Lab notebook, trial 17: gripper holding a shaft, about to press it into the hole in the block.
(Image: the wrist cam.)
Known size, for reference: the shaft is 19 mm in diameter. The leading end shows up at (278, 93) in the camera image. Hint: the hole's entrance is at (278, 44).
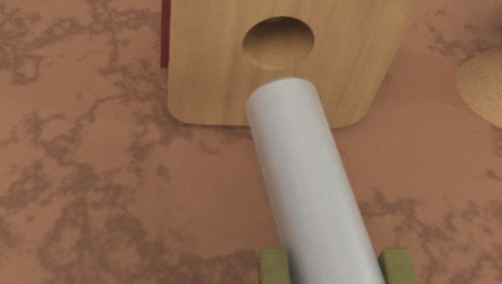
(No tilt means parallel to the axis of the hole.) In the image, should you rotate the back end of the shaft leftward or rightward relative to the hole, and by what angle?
Leftward, 7°
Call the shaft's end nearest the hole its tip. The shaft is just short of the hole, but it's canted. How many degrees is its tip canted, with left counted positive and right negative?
+7°
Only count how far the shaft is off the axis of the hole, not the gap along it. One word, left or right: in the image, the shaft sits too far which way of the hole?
left
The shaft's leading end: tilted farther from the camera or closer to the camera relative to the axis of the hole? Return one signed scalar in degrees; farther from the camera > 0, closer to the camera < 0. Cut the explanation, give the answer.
-10
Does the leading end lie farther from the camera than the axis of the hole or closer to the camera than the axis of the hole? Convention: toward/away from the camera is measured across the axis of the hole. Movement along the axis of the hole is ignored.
Farther
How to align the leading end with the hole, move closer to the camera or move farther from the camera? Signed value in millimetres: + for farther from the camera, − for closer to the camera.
-4
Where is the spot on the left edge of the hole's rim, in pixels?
(242, 50)
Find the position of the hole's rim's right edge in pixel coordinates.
(314, 38)
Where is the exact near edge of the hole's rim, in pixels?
(273, 16)
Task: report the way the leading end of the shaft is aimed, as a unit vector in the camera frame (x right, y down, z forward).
[-0.21, -0.83, 0.52]
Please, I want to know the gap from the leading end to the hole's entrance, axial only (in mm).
14 mm
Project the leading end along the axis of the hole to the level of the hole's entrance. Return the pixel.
(272, 56)
